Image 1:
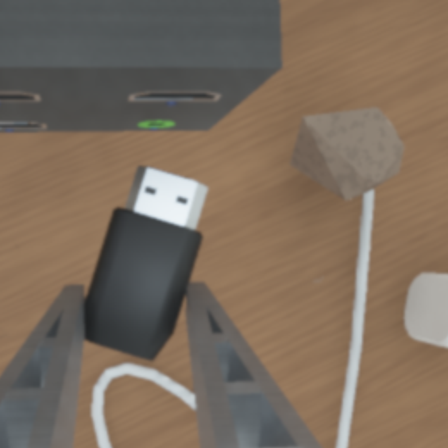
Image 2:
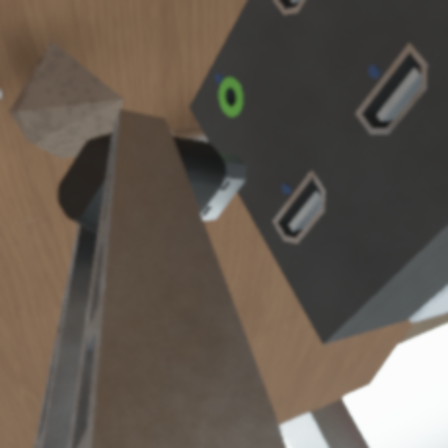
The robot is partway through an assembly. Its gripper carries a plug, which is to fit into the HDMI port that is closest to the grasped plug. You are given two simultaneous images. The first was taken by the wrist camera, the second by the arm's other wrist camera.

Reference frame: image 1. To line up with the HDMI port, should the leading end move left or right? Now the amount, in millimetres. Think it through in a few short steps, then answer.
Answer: Leading end at [173, 175], HDMI port at [175, 96]
Gap along the axis ≈ 13.6 mm
Pushed straight in, it lands at [170, 104]
Its miss has a component of 5.1 px left
Scale that way ≈ 5.39 px/mm
Offset = 5.1 / 5.39 = 0.9 mm
Answer: right, 0.9 mm
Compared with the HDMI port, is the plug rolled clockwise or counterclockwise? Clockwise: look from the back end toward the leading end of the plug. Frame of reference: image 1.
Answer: counterclockwise
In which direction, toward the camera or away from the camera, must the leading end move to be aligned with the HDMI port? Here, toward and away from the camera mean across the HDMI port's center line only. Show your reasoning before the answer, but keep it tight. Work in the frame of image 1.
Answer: Image 1: leading end at [173, 175], HDMI port at [175, 96]
Image 2: leading end at [224, 191], HDMI port at [301, 211]
Let g be the gap along the axis, d the offset away from image 1's camera, and s the offset to the right in image 1
s ≈ -0.9 mm
In image 1 it looks 14.8 mm out along the axis: 0.98 g + 0.2 d = 14.8
In image 2 it looks -6.2 mm across the axis (down is positive): -0.8 d + 0.59 s = -6.2
Solving: g = 13.7 mm, d = 7.1 mm
Answer: toward
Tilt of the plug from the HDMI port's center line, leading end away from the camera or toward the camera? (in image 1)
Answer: away
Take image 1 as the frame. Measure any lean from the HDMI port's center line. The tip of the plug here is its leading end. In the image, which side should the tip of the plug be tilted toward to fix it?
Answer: Left
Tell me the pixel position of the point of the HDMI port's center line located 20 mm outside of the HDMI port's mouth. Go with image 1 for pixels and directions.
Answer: [179, 207]
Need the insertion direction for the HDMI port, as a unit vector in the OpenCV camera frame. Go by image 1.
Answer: [-0.03, -1.00, -0.02]
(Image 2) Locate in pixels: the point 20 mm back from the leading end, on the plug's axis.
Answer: [148, 184]
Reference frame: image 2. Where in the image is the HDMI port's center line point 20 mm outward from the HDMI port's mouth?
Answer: [212, 228]
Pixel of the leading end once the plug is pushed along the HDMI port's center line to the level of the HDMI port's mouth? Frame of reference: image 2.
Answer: [282, 181]
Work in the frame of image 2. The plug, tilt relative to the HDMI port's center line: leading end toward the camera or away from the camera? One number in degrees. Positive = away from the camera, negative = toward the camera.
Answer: +17
